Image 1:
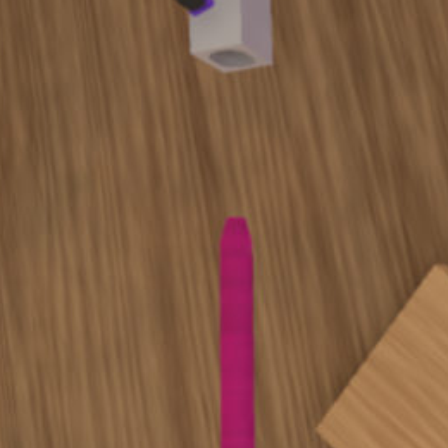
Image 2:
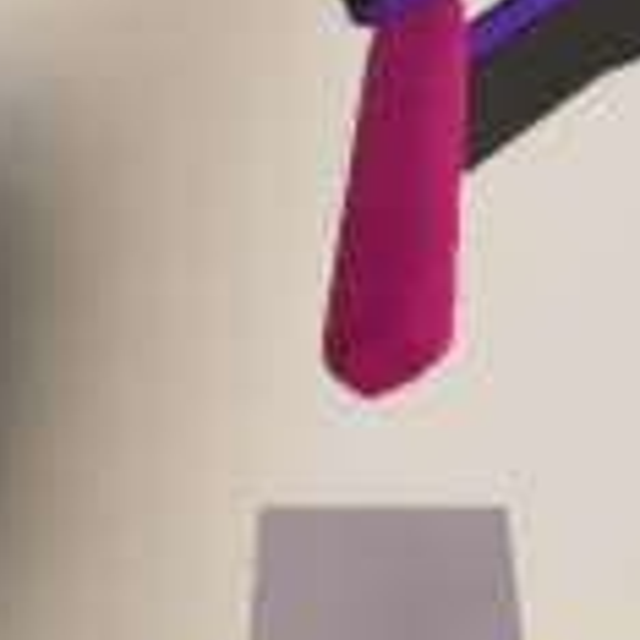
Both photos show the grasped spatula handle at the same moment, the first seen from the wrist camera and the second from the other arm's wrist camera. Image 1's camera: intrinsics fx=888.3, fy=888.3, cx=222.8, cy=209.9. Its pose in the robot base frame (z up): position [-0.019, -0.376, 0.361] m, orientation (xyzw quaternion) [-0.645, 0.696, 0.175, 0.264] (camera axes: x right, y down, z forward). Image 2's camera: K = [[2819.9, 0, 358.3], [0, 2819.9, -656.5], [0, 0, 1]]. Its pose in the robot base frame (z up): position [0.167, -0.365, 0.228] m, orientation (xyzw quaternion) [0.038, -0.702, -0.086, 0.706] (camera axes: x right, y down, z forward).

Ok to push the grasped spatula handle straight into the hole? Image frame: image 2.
No. Tilt the grasped spatula handle's tail end 3 degrees left, pivoting on its leading end. Turn it 26 degrees counterclockwise, as seen from its tail end. Then slide it straight in.
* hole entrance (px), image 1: (232, 59)
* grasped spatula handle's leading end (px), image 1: (235, 219)
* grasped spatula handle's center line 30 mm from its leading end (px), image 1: (237, 407)
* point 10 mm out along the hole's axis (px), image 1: (234, 116)
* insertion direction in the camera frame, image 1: [-0.03, -0.99, 0.14]
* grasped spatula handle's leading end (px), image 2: (384, 366)
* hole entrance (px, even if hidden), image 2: (383, 594)
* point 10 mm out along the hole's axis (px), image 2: (381, 500)
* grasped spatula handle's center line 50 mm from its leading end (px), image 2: (412, 93)
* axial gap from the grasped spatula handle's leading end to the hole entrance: 27.3 mm
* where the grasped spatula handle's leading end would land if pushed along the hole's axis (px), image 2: (389, 596)
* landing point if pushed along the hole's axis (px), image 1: (230, 58)
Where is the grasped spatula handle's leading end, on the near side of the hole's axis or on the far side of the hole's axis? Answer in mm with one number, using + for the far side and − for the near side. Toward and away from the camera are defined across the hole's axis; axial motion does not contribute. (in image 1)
-0.2
